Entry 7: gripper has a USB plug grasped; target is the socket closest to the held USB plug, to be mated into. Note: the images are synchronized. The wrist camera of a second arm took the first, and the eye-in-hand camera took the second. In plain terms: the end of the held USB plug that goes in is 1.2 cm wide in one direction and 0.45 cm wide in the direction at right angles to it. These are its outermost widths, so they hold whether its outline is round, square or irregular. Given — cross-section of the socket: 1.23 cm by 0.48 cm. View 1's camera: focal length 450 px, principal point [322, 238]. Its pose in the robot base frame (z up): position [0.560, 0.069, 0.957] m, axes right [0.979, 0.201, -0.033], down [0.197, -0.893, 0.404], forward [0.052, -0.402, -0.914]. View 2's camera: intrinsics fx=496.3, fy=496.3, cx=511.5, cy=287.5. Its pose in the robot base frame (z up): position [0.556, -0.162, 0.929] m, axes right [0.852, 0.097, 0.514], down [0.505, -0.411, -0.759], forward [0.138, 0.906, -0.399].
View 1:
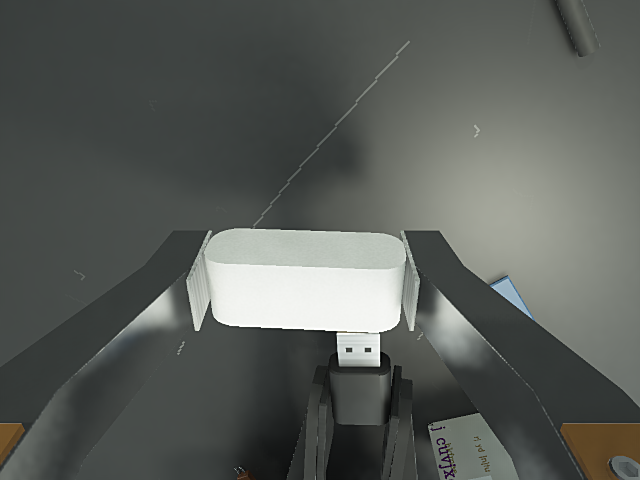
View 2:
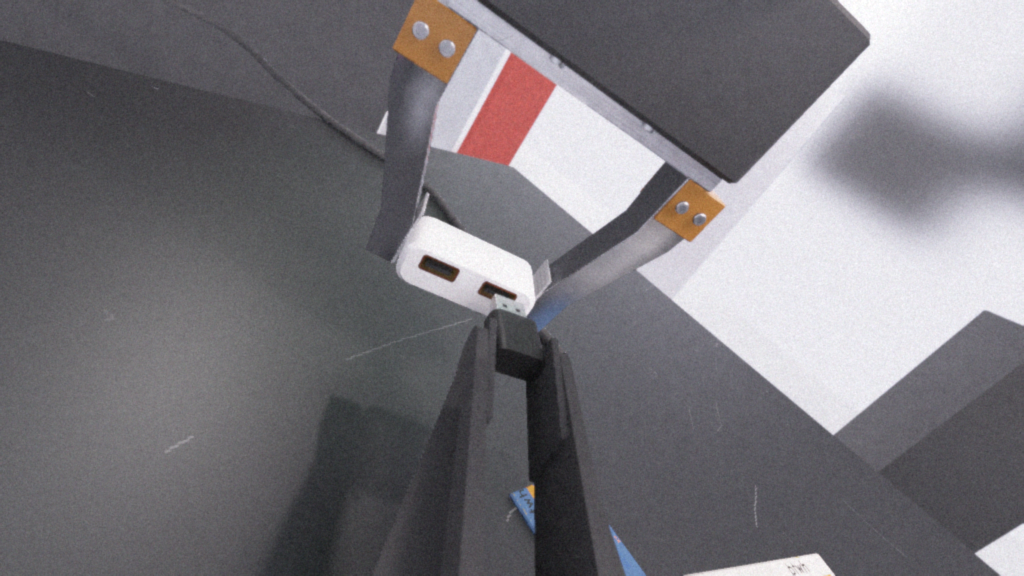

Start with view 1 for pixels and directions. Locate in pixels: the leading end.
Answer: [358, 328]
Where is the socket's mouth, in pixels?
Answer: [344, 319]
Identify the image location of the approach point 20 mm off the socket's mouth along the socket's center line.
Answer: [343, 372]
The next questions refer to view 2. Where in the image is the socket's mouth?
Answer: [497, 294]
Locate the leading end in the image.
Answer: [506, 303]
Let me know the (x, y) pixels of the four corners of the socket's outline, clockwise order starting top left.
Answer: [485, 282], [515, 295], [509, 305], [479, 292]
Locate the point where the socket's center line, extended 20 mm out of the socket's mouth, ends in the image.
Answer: [498, 328]
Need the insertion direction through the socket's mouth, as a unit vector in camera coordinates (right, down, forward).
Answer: [-0.03, -0.56, 0.83]
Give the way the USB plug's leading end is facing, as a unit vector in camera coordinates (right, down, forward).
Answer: [-0.11, -0.57, 0.82]
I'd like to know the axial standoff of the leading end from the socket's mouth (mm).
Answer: 3.0 mm
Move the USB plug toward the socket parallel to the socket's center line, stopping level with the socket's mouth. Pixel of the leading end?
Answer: [506, 298]
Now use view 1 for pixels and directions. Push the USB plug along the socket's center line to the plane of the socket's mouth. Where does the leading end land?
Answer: [358, 320]
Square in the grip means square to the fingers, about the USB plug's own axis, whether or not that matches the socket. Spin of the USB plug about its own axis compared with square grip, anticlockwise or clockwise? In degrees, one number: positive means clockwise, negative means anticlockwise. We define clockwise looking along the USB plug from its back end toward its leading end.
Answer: 6
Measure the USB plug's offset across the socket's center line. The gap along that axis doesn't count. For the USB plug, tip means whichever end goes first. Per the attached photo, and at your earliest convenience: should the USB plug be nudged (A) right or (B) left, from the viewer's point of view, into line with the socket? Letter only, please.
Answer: B
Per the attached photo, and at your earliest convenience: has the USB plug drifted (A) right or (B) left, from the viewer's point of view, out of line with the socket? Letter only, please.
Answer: A
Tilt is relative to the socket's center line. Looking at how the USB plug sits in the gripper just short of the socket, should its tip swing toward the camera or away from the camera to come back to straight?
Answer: Its tip should swing 2° toward the camera.
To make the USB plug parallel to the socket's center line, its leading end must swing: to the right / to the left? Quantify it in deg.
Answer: right, 4 degrees
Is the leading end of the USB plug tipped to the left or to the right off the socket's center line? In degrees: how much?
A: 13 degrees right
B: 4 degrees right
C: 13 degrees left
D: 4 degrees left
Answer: D
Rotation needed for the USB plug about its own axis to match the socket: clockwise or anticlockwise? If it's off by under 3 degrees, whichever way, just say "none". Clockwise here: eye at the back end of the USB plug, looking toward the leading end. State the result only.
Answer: none
